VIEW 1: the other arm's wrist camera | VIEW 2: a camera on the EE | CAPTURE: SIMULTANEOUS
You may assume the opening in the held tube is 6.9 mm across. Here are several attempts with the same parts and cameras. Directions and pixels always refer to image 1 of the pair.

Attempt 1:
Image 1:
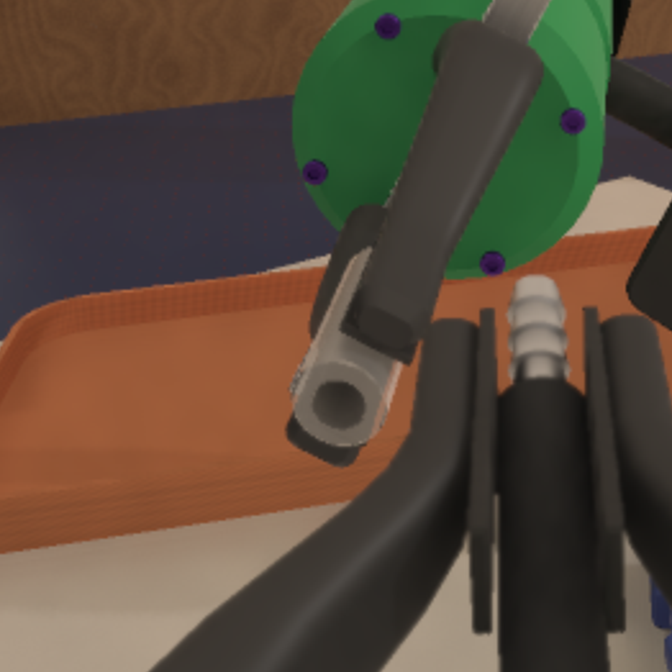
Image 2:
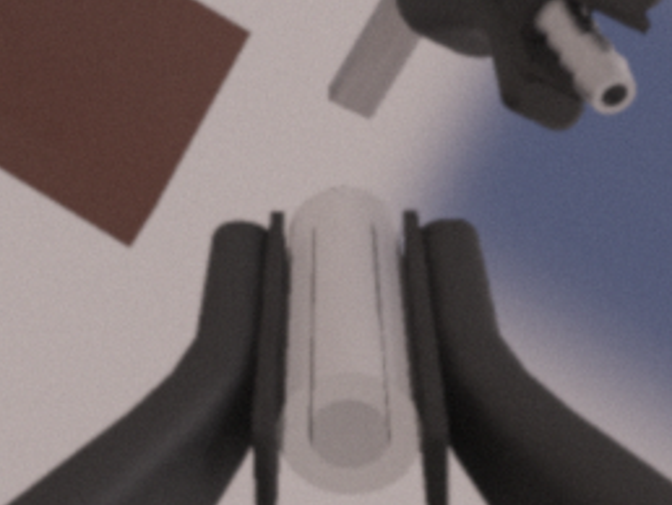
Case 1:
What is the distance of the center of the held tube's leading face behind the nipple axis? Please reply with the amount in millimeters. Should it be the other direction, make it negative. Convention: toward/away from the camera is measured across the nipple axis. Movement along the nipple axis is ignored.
24.4
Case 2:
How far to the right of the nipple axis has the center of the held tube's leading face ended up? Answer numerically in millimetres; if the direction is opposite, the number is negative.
-22.7
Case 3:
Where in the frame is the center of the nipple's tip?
x=535, y=290
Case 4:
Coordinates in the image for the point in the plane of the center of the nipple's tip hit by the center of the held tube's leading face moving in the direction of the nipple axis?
x=336, y=420

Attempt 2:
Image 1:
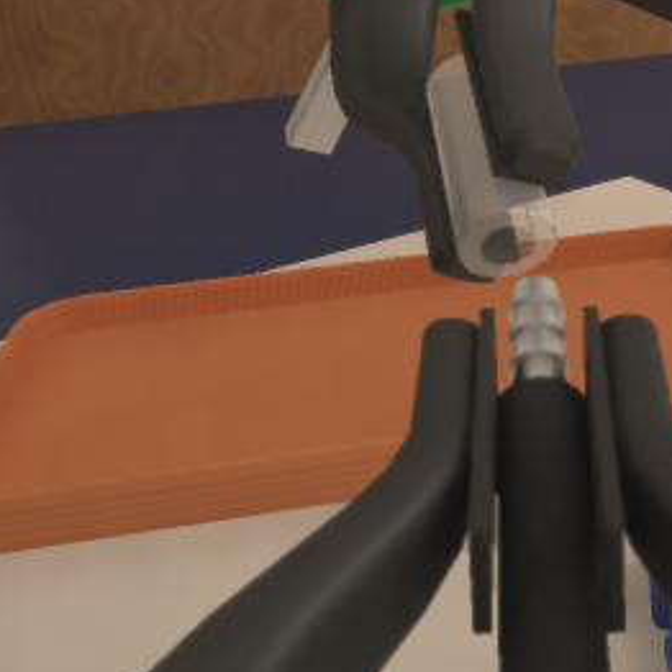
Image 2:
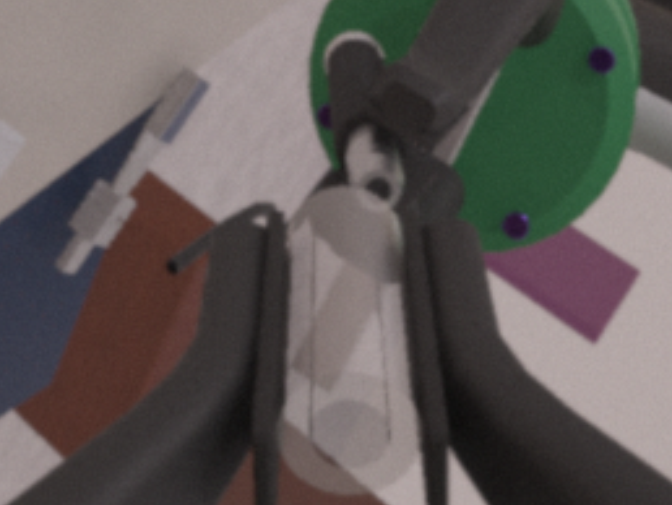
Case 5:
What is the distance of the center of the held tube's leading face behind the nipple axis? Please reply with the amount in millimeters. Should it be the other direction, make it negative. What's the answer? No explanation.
3.4
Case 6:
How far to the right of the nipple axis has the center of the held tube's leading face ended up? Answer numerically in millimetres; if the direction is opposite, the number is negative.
-3.0
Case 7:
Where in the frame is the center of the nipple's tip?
x=535, y=290
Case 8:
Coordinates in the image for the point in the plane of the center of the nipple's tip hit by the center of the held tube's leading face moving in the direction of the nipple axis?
x=509, y=311
